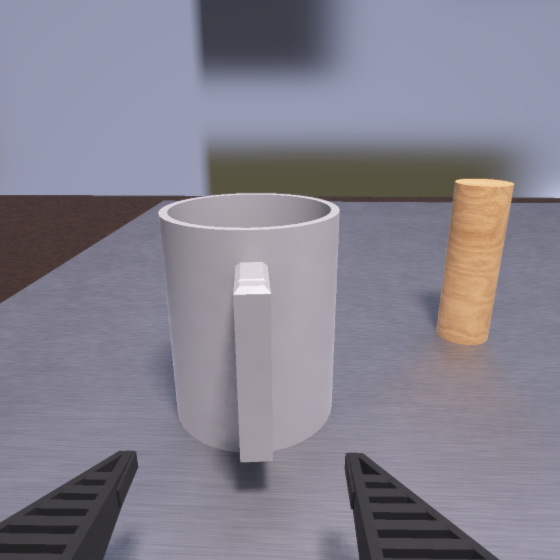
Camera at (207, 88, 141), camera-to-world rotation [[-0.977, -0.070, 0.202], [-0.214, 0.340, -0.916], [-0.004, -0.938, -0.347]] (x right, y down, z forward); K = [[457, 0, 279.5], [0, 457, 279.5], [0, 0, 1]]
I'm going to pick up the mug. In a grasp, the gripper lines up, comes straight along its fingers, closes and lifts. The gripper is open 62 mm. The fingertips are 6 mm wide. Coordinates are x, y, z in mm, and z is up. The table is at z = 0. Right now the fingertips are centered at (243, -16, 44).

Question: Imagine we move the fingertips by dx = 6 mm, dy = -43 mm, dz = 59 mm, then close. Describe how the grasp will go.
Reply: The fingers miss it, and close on air.

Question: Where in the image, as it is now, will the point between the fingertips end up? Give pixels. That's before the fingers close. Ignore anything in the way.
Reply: (254, 231)

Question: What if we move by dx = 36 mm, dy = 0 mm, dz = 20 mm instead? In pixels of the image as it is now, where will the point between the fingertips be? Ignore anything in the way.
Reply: (121, 387)

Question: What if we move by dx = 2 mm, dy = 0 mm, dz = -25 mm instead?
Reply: (237, 520)
